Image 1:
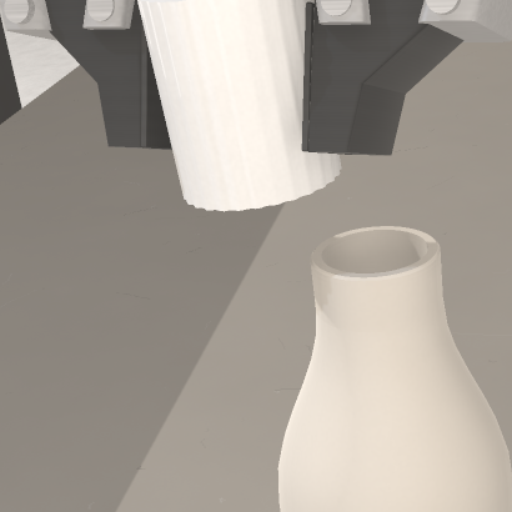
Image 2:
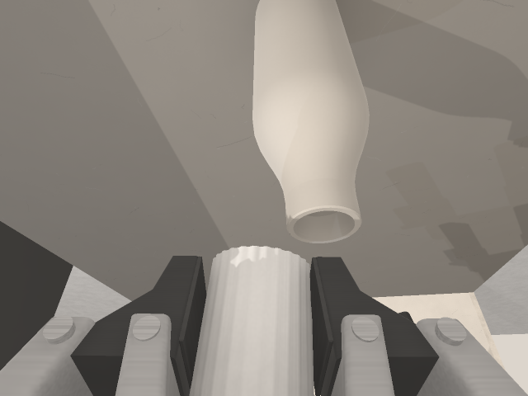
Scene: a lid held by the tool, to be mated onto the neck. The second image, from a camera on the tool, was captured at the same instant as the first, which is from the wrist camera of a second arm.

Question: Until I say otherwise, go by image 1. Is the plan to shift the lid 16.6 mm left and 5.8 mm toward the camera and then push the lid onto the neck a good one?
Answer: Not yet. That move goes the wrong way. Tilt the lid's tail end 4° right, pivoting on its leading end. Shift the lid 16.6 mm right and 5.8 mm toward the camera. Then slide it straight on.
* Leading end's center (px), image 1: (262, 180)
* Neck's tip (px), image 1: (374, 250)
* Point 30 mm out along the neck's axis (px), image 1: (358, 63)
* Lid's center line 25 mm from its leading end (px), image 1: (230, 22)
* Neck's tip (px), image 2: (323, 227)
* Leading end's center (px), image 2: (261, 267)
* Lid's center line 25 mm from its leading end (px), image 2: (253, 379)
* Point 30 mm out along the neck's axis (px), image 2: (339, 344)
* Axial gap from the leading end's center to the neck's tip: 11.6 mm
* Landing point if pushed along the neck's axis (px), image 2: (261, 228)
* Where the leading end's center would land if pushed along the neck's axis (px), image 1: (271, 247)
